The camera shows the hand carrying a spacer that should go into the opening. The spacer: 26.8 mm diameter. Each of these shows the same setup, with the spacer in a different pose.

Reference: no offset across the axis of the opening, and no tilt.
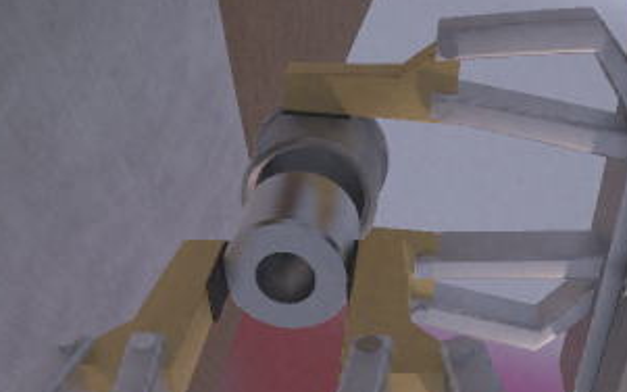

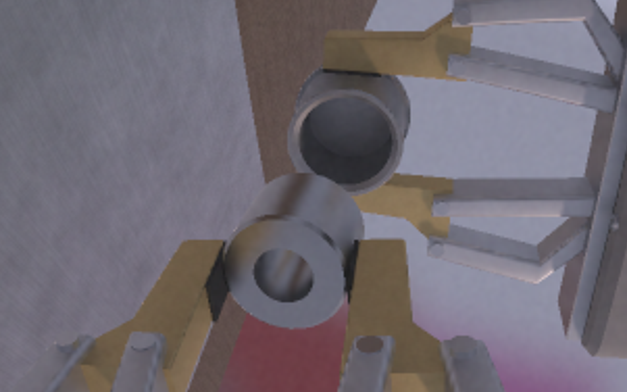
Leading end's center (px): (306, 227)

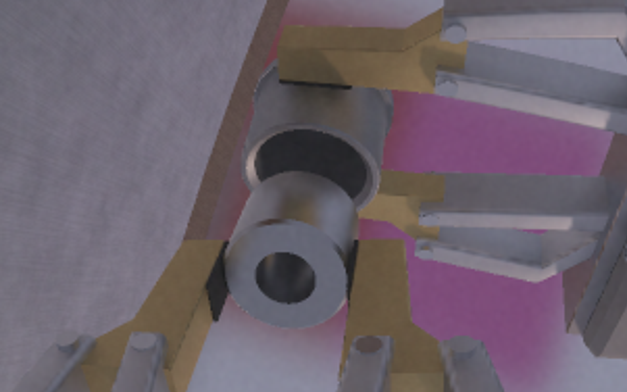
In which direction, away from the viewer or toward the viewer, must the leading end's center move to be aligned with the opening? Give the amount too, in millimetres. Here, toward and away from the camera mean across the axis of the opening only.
Toward, 2 mm
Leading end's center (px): (301, 224)
